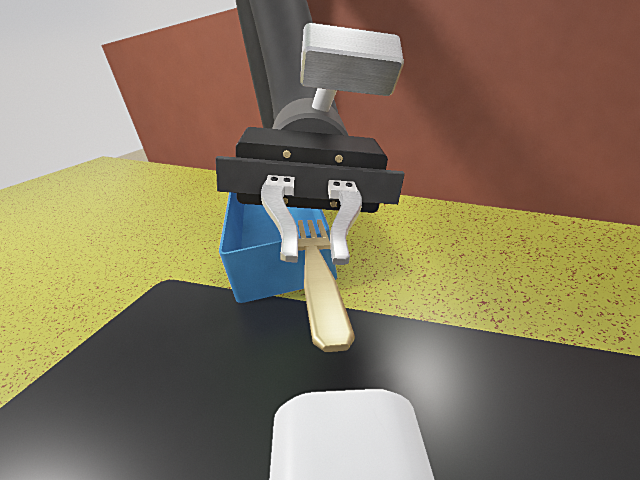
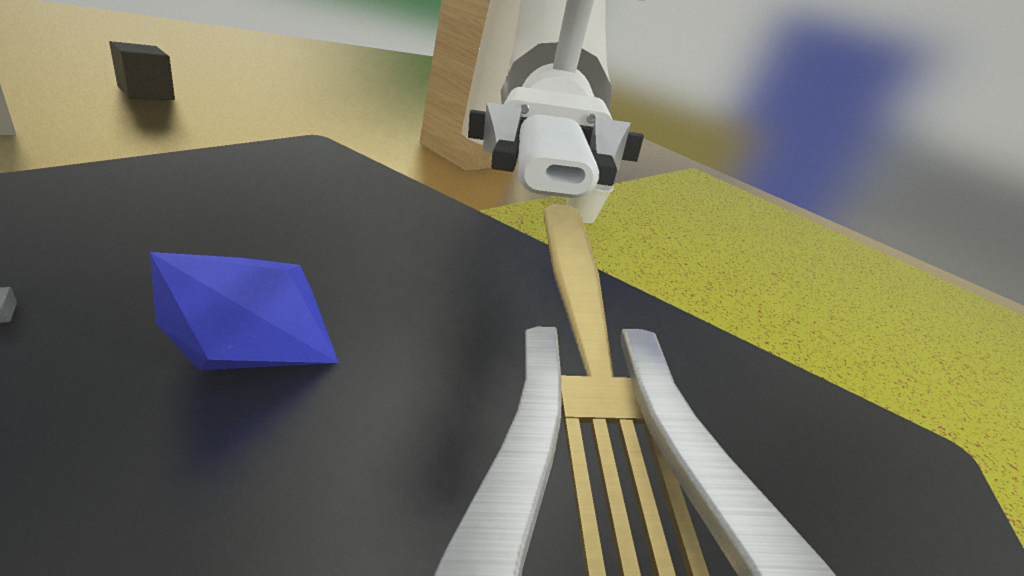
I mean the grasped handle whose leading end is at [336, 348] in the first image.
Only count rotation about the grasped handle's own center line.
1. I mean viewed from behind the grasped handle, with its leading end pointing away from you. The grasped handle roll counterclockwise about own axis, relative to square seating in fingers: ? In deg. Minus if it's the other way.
-5.2
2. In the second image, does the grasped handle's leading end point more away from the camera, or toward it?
Away
